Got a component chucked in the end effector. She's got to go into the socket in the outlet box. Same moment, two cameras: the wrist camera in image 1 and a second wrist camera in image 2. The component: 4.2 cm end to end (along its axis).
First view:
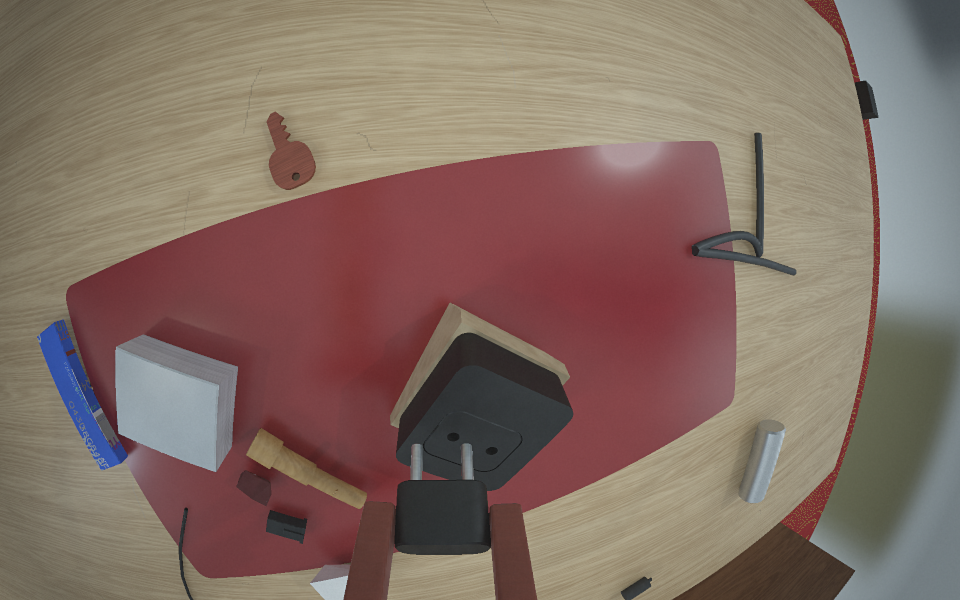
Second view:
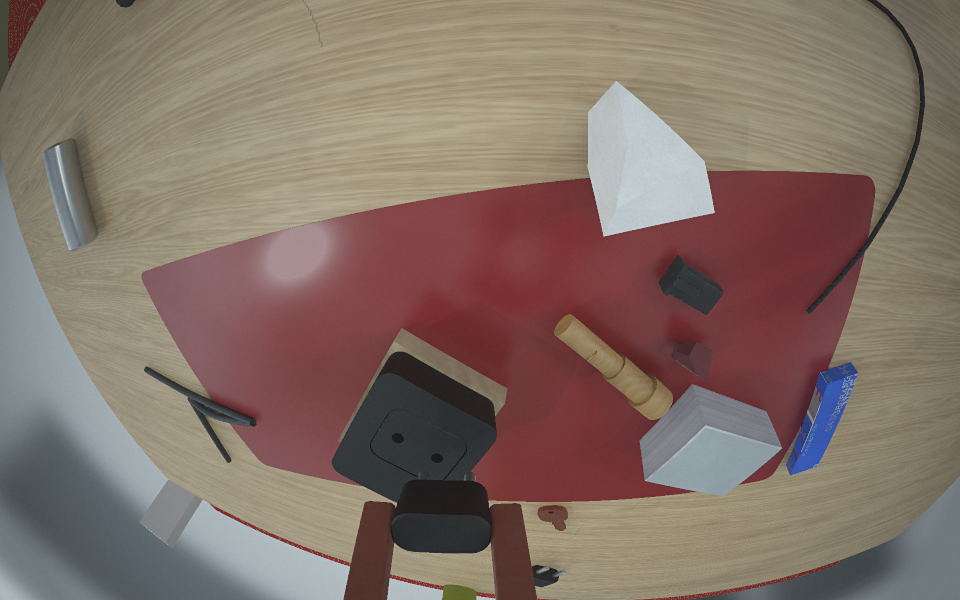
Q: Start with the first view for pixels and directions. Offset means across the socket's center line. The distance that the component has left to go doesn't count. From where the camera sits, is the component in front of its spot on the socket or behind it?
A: in front
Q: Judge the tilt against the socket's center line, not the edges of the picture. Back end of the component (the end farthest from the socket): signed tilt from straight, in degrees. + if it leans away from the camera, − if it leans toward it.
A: 12°
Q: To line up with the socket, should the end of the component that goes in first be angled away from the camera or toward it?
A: away
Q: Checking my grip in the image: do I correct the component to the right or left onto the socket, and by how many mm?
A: Right, 13 mm
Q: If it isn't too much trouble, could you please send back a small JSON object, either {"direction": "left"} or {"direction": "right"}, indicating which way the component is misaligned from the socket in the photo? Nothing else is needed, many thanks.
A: {"direction": "left"}
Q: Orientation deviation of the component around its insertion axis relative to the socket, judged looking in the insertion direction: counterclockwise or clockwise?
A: counterclockwise
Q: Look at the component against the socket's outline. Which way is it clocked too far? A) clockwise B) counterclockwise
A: B
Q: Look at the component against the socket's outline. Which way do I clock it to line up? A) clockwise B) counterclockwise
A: A
